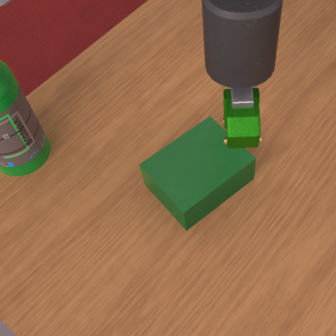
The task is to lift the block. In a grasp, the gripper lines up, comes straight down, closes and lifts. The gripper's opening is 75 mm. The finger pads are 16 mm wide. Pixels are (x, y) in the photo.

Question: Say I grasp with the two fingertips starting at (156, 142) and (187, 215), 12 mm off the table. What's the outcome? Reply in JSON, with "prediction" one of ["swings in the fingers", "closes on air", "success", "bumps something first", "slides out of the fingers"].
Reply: {"prediction": "bumps something first"}
